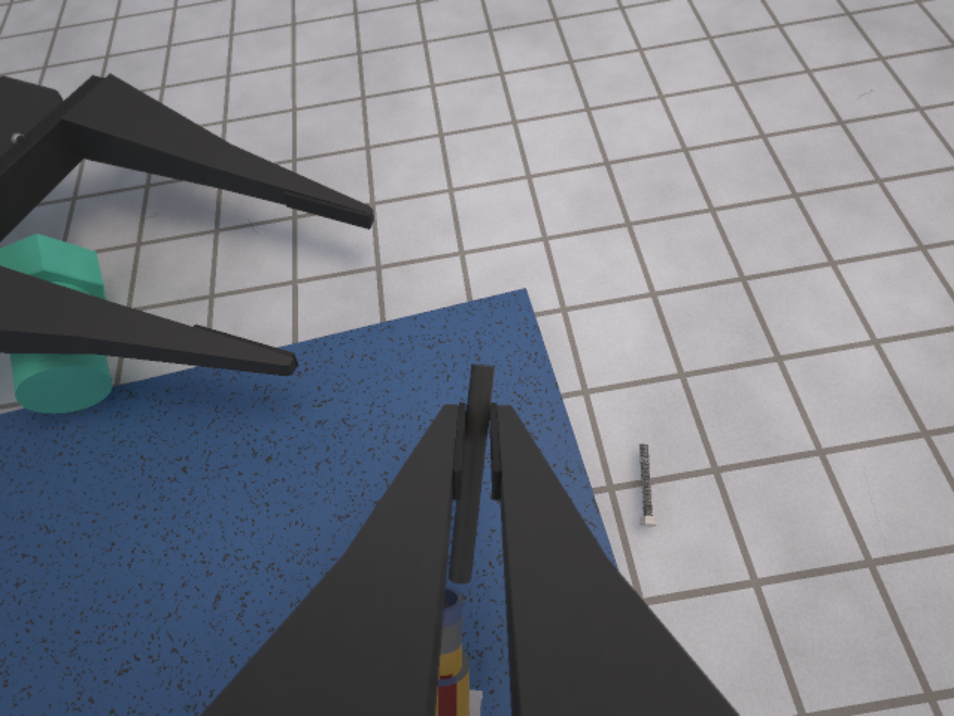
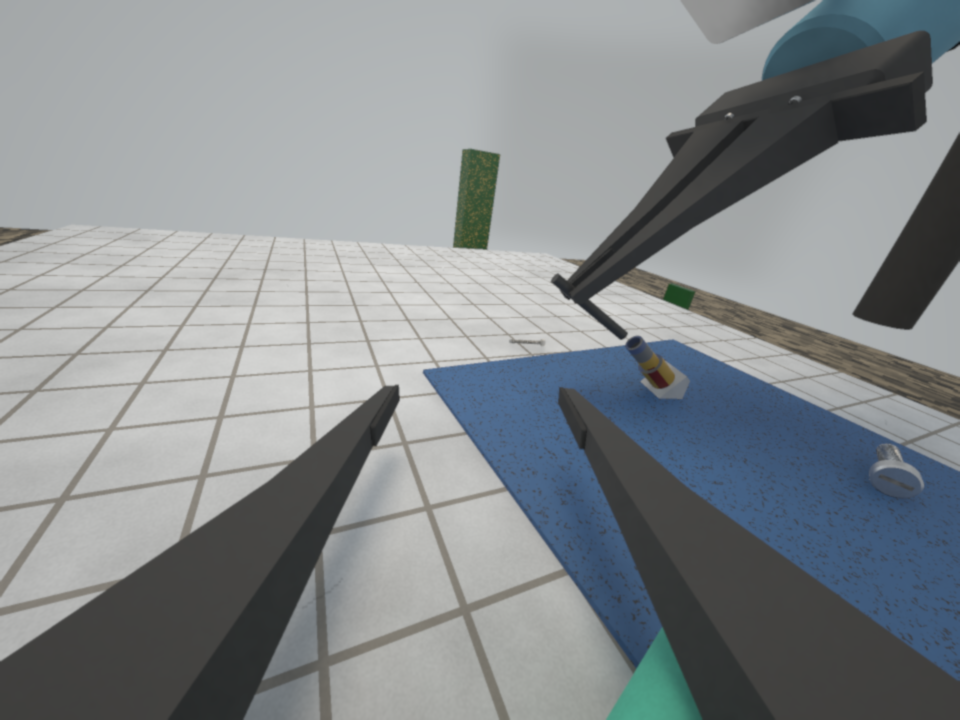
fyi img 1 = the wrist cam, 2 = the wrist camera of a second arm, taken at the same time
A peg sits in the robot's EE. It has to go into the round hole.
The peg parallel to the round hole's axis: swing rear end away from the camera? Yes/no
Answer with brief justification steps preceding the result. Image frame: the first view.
If it were straight, the peg would be seen about 56° from end-on
It's seen about 64° from end-on
Its rear end leans 64 - 56 = 8° away from the camera, so its tip points toward the camera
Final answer: no

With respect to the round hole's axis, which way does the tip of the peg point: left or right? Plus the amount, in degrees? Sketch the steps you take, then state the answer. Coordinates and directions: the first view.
Tip at [459, 578]
50 mm back along its center line: [481, 380]
If it were straight, that would be at [461, 385]
The difference has a component of 21.5 px right
At about 4.23 px/mm, that's 21.5 / 4.23 = 5.1 mm
Its rear end leans asin(5.1 / 50) = 6° that way, so its tip points left
Final answer: left, 6°

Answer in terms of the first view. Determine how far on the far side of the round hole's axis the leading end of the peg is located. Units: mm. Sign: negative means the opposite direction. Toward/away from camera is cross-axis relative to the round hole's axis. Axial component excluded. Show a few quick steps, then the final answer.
The first view: tip at [459, 578], round hole at [442, 598]
The second view: tip at [623, 335], round hole at [633, 342]
Let g be the gap along the axis, d the offset away from the first view's camera, and s the offset to the right in the first view
s ≈ 4.3 mm
In the first view it looks 4.5 mm out along the axis: 0.81 g + 0.58 d - 0.01 s = 4.5
In the second view it looks -2.0 mm across the axis (right is positive): -0.95 d - 0.31 s = -2.0
Solving: g = 5.1 mm, d = 0.7 mm
Final answer: 0.7

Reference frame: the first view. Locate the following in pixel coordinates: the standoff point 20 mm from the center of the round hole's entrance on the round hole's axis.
[442, 525]

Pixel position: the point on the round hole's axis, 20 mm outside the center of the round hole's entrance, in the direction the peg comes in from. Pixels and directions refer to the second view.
[615, 319]

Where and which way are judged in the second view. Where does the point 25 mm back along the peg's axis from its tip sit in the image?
[592, 310]

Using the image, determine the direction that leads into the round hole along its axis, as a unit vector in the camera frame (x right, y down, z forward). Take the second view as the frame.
[0.67, 0.60, 0.44]

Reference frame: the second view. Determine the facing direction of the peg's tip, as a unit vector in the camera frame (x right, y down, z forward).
[0.78, 0.53, 0.33]

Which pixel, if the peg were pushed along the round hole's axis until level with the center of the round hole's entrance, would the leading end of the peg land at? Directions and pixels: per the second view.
[627, 341]

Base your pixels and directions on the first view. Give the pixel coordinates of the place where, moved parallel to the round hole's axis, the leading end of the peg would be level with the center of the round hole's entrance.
[459, 596]
